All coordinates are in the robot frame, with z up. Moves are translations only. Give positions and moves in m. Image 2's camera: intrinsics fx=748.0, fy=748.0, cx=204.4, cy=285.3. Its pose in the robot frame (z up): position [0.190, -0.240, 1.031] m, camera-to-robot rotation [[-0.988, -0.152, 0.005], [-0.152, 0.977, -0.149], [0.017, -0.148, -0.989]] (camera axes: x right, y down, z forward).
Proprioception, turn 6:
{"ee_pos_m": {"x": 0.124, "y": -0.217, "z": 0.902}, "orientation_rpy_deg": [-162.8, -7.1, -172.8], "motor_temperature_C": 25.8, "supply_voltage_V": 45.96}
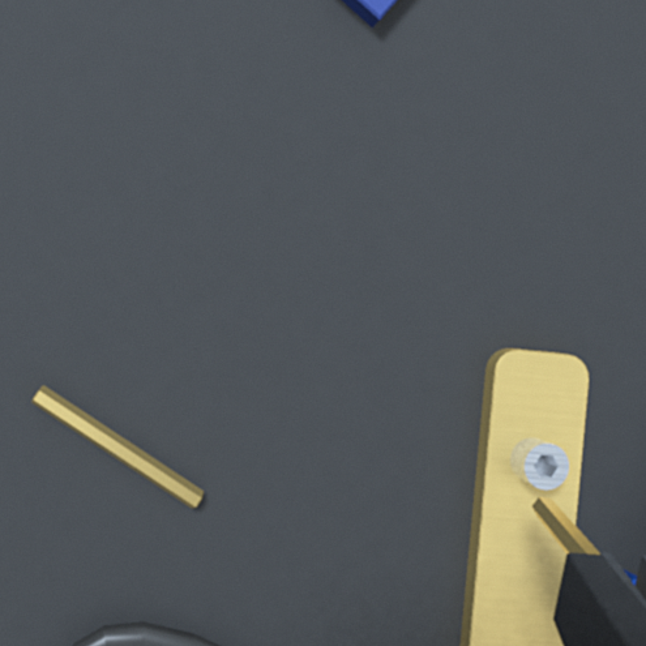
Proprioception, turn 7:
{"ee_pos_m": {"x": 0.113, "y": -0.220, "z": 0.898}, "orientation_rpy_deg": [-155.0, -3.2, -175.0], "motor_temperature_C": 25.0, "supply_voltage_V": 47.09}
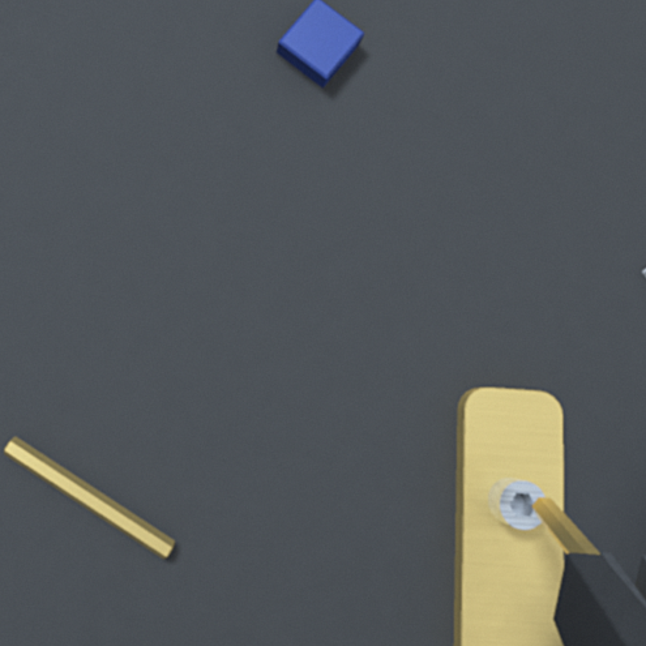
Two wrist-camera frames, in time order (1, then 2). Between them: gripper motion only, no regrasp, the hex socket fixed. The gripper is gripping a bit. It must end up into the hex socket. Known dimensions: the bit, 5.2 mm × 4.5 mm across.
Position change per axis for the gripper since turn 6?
{"x": -0.011, "y": -0.003, "z": -0.004}
